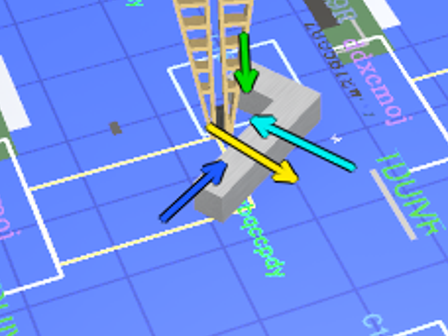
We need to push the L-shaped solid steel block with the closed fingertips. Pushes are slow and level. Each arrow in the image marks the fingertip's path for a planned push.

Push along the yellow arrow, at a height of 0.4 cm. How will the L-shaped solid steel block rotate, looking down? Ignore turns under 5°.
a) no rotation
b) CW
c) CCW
c
